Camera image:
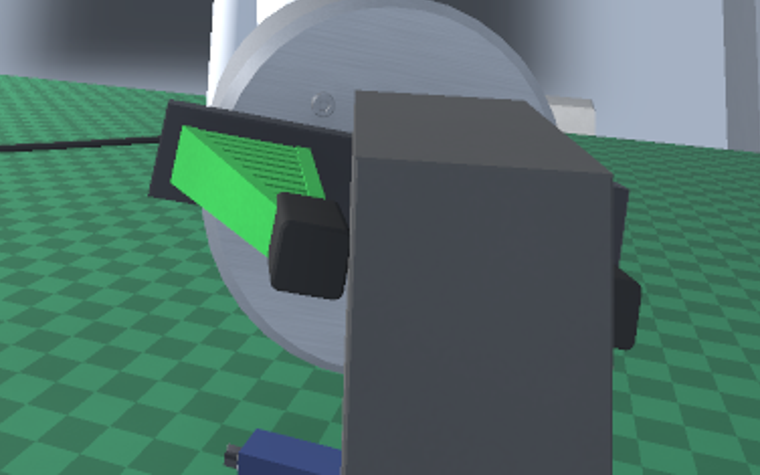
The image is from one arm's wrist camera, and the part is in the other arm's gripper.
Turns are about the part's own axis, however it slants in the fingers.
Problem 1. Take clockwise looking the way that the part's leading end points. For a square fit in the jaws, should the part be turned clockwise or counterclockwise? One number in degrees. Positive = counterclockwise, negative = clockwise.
9
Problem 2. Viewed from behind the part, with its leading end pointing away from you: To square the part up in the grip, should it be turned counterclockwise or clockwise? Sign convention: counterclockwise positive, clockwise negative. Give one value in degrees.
9
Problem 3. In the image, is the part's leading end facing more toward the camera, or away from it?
toward
